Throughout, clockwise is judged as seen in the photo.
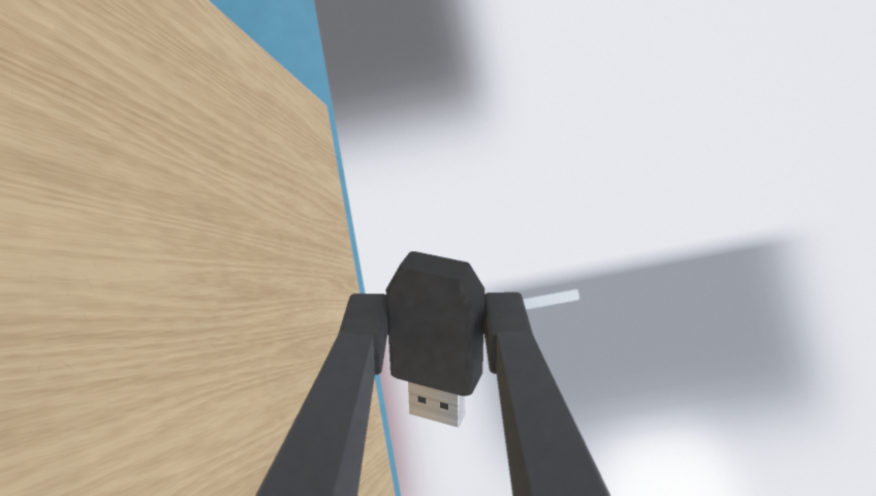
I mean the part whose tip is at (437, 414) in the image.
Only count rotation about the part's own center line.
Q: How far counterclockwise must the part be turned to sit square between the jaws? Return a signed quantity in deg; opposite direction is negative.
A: 22
